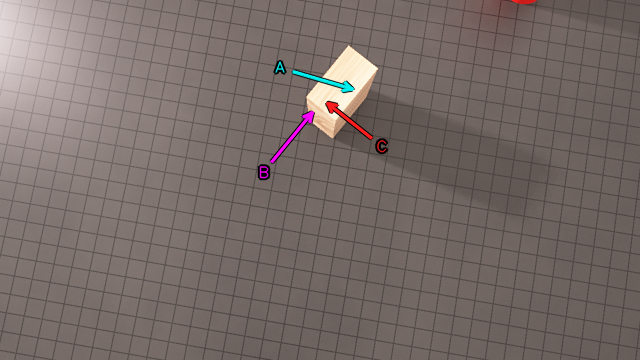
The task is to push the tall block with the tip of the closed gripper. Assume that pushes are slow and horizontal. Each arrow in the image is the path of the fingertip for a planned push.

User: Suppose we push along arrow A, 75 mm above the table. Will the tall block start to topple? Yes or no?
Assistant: Yes

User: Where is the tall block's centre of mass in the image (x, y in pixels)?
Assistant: [339, 97]
